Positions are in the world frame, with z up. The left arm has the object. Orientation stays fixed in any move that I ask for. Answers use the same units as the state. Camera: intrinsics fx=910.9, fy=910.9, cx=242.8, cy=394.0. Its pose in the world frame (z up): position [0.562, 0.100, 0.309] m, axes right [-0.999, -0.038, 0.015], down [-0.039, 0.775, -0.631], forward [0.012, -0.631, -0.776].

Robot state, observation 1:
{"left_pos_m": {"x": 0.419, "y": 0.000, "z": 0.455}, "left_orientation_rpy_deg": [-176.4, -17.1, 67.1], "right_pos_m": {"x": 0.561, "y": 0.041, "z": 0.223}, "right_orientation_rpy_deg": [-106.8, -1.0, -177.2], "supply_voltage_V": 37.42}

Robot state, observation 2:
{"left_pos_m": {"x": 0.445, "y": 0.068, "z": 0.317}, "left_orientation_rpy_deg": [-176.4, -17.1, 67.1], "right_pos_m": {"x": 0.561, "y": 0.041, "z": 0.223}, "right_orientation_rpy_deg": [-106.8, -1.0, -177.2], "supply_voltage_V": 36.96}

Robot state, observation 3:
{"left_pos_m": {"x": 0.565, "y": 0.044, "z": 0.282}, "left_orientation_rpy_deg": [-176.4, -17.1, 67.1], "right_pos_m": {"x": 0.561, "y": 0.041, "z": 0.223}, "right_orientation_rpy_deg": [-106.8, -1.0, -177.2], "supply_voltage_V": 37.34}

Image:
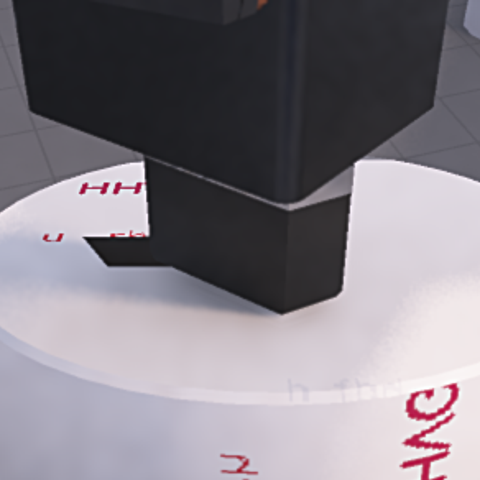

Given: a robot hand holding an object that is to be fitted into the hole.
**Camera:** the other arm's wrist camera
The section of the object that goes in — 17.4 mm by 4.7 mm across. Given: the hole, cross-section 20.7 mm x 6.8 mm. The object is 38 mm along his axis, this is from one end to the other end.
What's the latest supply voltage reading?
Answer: 37.34 V
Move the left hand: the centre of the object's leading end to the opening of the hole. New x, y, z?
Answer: {"x": 0.568, "y": 0.038, "z": 0.278}
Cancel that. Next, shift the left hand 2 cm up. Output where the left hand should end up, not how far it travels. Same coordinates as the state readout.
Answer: {"x": 0.565, "y": 0.044, "z": 0.302}
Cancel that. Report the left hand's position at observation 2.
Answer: {"x": 0.445, "y": 0.068, "z": 0.317}
